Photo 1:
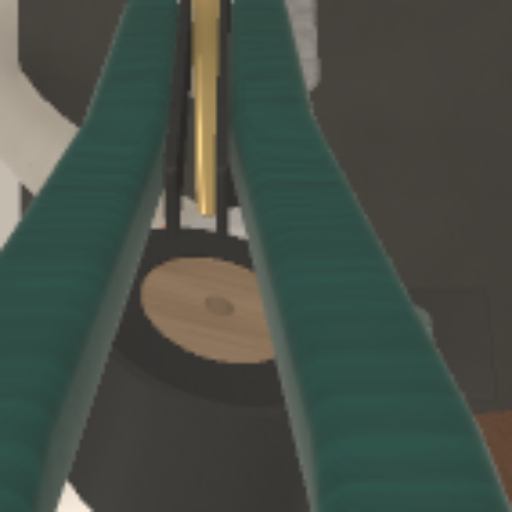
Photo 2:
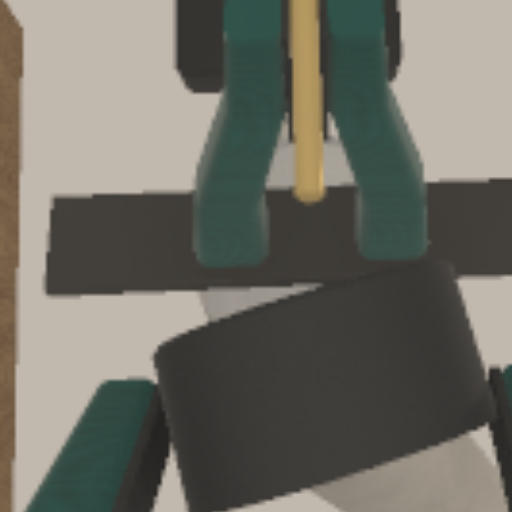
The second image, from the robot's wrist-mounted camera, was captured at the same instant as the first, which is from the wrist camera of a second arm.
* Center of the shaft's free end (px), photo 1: (209, 212)
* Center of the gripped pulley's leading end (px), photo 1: (219, 305)
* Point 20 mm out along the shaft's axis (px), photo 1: (212, 337)
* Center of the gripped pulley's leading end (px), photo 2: (304, 306)
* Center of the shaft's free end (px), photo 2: (310, 201)
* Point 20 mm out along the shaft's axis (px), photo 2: (314, 350)
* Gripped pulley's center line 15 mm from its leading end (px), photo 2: (334, 419)
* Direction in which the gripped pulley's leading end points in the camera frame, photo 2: [-0.29, -0.92, 0.26]
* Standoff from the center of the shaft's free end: 14.0 mm
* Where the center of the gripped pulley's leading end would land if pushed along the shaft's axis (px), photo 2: (301, 203)
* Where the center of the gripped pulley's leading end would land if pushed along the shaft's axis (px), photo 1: (217, 216)
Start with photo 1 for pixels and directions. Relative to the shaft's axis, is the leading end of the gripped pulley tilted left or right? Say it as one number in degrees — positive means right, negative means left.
13.9
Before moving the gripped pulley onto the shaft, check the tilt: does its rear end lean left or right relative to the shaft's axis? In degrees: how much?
13.9 deg left
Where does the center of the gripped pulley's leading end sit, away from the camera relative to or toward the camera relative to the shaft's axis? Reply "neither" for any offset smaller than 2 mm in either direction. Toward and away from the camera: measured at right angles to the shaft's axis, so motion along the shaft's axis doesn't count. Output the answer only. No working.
neither
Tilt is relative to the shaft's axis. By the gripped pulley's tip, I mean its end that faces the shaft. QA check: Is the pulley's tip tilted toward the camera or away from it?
The tip is tilted 2.9° away from the camera.
